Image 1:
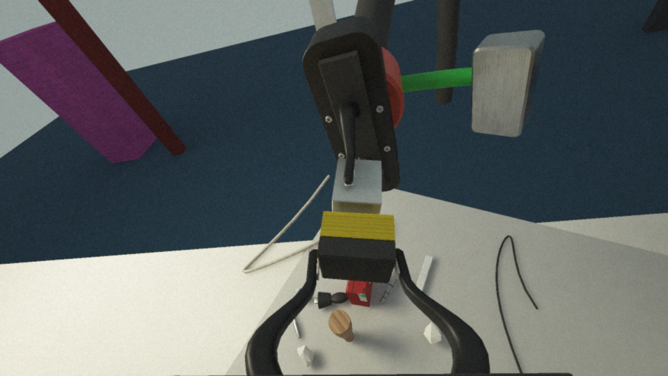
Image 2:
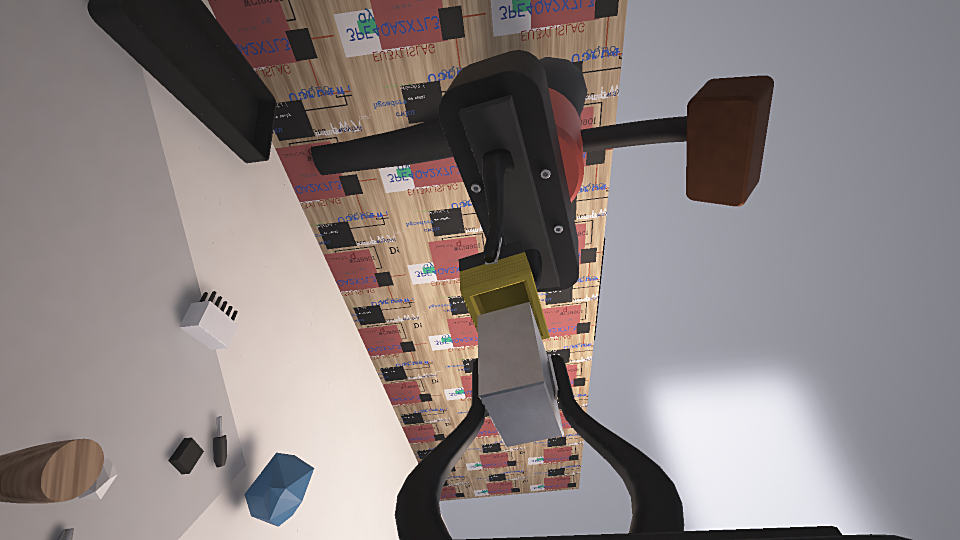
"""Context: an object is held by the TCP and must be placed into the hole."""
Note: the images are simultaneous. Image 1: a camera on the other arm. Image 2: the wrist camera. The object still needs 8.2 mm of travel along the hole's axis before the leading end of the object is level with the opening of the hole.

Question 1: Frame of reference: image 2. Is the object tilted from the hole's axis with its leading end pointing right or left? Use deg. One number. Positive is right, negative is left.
+4
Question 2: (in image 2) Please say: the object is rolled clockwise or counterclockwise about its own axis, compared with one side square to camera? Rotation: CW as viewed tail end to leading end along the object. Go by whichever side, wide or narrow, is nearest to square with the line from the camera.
counterclockwise
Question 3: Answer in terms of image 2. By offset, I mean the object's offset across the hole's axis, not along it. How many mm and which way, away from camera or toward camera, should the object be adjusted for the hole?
1.3 mm toward the camera.
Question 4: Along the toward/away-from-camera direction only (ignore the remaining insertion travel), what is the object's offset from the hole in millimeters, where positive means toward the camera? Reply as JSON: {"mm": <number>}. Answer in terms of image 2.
{"mm": -1.3}
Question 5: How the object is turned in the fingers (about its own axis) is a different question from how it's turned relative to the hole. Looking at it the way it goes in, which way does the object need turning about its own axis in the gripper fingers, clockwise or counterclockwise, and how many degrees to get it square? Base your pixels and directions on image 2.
16° clockwise
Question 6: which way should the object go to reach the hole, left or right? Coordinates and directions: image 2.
left
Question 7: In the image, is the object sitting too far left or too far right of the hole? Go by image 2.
Right
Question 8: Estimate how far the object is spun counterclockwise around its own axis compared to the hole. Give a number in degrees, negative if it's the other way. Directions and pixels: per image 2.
+1
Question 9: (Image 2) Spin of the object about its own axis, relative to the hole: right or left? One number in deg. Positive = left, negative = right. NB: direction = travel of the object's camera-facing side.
+1
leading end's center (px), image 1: [355, 213]
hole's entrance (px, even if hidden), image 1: [357, 226]
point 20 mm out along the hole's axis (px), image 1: [358, 196]
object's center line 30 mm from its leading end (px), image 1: [358, 174]
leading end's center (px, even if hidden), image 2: [513, 334]
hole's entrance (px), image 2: [507, 317]
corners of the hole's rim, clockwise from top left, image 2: [473, 297], [524, 282], [539, 334], [493, 347]
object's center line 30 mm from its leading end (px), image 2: [522, 405]
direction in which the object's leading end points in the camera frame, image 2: [-0.01, -0.56, 0.83]
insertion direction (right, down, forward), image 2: [-0.08, -0.55, 0.83]
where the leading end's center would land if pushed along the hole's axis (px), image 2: [510, 319]
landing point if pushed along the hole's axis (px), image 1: [355, 226]
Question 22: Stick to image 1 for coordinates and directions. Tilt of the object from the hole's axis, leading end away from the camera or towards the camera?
towards
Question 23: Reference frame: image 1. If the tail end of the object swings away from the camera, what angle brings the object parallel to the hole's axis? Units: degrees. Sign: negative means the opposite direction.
-3
